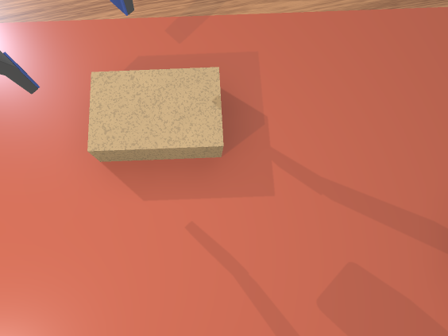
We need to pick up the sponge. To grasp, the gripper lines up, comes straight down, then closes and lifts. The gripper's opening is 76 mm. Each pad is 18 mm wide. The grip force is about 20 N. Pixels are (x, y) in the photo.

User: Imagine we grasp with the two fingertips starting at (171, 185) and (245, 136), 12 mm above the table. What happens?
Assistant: It slips out as the fingers close.
